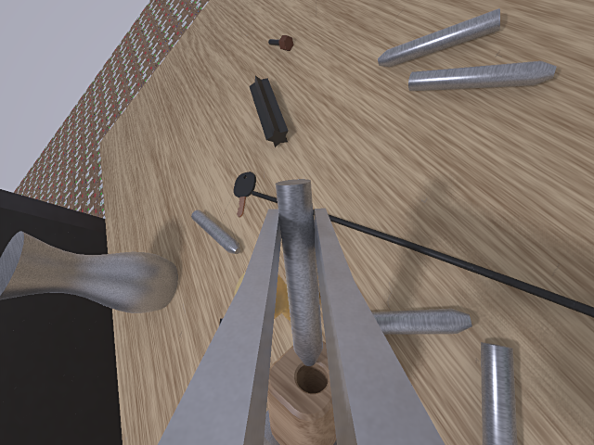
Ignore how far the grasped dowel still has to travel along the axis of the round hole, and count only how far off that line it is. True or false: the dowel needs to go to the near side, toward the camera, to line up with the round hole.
True
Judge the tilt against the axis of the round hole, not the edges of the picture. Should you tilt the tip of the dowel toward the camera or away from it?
away
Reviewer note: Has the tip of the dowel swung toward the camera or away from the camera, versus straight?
The tip has swung 9° toward the camera.
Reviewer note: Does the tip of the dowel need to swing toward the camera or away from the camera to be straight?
The tip needs to swing 9° away from the camera.
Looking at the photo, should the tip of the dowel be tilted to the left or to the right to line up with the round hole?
To the left.
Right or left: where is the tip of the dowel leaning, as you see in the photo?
right
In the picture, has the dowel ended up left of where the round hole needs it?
Yes
